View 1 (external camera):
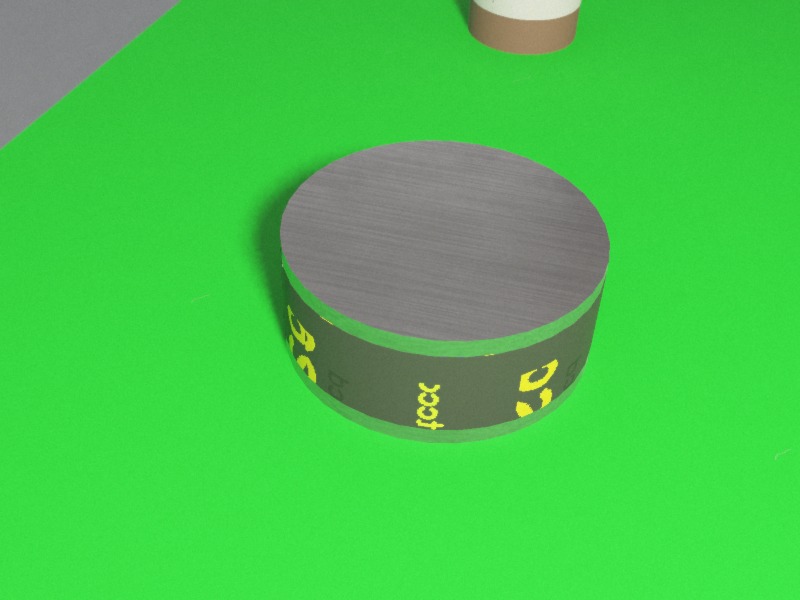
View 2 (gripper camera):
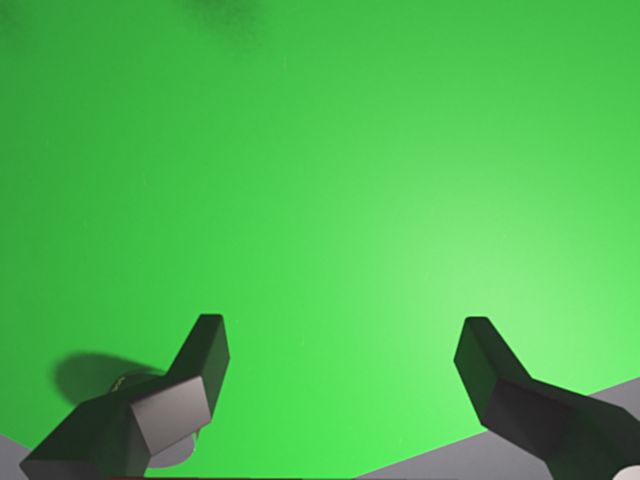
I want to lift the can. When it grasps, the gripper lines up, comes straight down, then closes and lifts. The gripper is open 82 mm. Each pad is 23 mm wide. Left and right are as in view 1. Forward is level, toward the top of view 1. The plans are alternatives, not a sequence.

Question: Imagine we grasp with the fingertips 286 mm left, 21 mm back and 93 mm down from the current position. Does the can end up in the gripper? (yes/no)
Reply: no

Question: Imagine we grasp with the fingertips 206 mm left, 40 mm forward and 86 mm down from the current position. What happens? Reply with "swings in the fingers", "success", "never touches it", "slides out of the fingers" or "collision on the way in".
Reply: slides out of the fingers

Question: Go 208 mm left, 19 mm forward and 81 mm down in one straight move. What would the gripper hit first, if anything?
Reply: The can
